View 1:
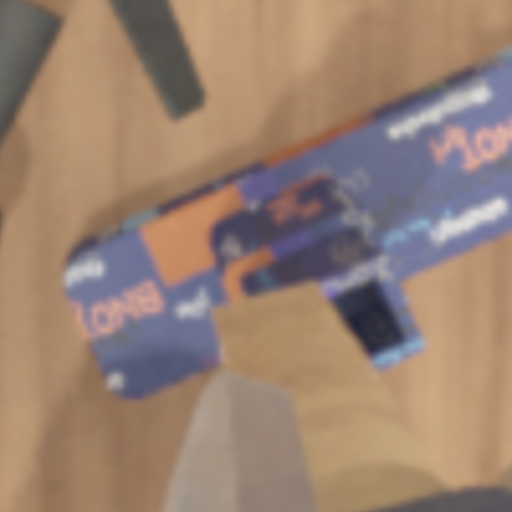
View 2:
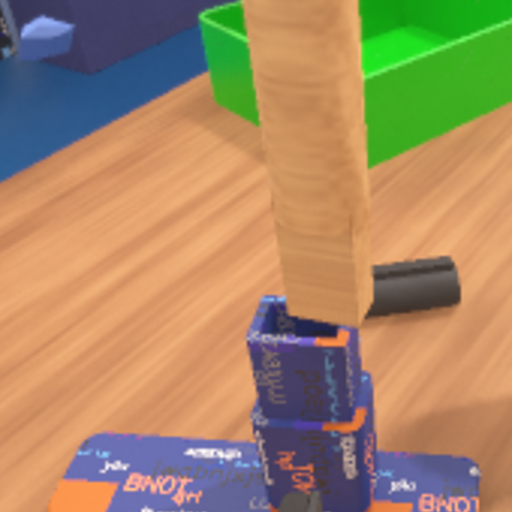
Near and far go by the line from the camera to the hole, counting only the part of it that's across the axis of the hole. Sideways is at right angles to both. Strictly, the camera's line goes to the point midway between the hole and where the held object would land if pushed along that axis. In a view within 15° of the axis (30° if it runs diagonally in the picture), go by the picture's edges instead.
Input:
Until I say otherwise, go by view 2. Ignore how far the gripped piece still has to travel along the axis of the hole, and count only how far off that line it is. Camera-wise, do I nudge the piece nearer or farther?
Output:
farther
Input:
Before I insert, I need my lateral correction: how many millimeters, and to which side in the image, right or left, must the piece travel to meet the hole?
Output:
5.2 mm, left
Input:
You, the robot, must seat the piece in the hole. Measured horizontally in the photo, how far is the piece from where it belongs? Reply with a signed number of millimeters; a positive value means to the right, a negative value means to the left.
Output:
+5.2 mm
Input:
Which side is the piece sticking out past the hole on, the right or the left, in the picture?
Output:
right
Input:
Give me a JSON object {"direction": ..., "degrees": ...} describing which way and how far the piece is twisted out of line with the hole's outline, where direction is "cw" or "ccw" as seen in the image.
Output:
{"direction": "cw", "degrees": 10.4}
